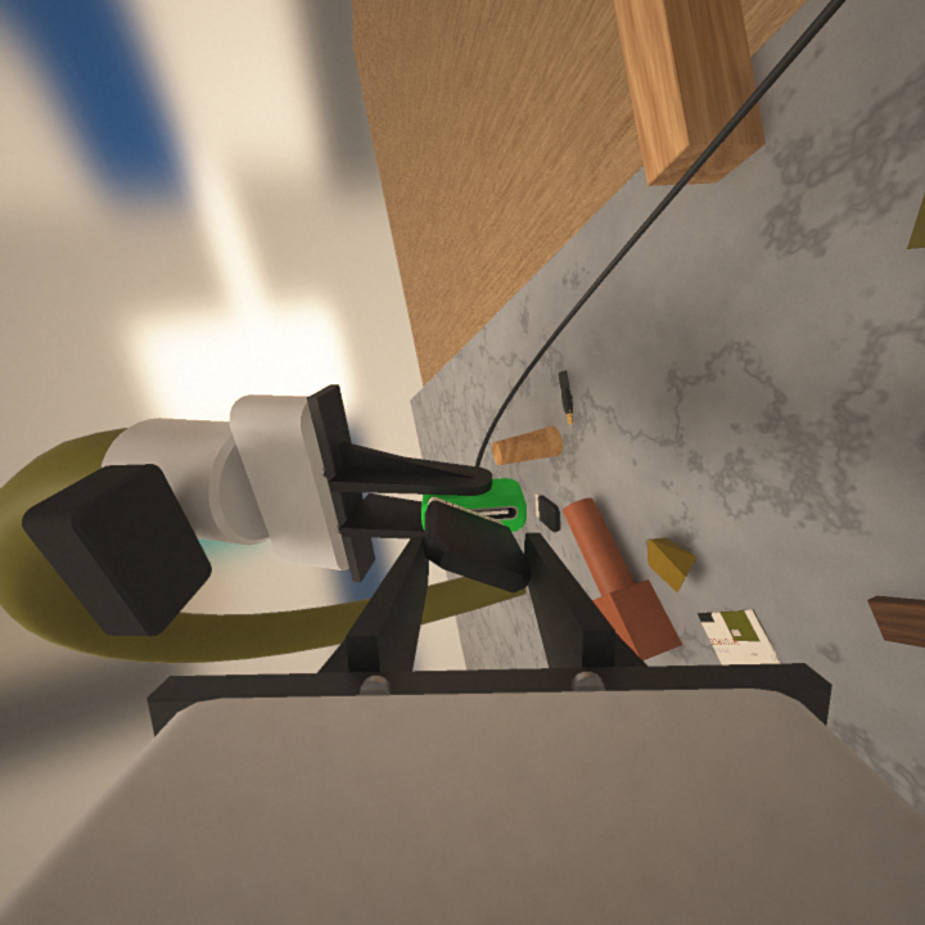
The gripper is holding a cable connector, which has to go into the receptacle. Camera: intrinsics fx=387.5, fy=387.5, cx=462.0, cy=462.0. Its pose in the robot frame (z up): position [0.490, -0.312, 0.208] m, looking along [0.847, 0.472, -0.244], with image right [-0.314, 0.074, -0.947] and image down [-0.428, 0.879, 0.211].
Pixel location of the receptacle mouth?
[477, 515]

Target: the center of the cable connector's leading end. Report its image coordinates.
[465, 514]

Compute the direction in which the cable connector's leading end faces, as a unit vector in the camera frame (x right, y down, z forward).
[-0.09, -0.21, 0.97]

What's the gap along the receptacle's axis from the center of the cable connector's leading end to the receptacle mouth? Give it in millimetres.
4 mm

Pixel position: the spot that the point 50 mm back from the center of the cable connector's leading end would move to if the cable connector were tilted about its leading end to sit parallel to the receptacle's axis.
[474, 604]

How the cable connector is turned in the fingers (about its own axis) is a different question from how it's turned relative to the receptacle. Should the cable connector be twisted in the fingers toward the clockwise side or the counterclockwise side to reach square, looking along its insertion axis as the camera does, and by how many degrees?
the counterclockwise side, 24.9 degrees

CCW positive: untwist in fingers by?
+24.9°

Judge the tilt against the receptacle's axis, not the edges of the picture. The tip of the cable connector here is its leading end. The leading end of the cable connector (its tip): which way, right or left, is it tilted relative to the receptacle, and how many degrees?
Left, 4.2°

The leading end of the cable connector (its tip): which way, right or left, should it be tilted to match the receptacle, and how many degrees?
Right, 4.2°

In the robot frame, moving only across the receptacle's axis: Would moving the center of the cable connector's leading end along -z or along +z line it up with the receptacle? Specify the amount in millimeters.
-z, 5 mm

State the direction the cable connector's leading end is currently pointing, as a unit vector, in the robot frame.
[0.94, 0.26, -0.20]

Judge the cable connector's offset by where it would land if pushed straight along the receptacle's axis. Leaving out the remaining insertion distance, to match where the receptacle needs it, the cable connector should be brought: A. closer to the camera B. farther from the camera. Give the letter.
B

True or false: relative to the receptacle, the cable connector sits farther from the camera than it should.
False

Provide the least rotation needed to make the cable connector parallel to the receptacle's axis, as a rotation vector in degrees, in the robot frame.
[-4, 4, -15]

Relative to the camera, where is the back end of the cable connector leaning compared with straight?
Toward the camera

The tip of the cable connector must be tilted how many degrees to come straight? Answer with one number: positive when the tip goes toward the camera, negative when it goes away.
+15.2°

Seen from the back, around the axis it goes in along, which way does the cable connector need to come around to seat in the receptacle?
Counterclockwise

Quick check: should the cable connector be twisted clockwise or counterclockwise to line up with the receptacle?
counterclockwise

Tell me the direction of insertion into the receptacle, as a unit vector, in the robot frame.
[0.96, 0.00, -0.27]
